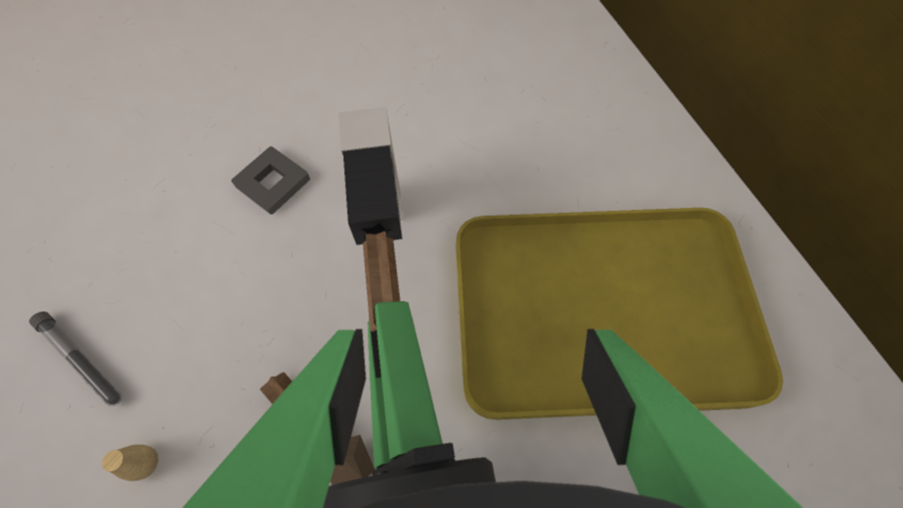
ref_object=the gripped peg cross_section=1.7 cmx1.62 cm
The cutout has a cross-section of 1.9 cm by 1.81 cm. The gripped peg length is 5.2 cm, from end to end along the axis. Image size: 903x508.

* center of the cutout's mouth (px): (376, 231)
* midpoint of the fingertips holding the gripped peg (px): (387, 311)
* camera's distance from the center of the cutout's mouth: 27.2 cm
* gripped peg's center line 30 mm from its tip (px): (382, 288)
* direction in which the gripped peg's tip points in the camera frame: [-0.15, -0.89, 0.42]
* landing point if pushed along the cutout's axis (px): (376, 232)
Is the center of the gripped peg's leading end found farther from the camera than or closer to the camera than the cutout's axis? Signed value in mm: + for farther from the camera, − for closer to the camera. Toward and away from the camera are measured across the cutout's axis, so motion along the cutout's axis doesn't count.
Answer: 1
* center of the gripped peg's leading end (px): (377, 237)
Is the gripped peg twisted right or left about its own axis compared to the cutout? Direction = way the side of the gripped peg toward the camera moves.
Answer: right
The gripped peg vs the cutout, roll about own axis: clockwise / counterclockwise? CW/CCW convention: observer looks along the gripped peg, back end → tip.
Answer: clockwise
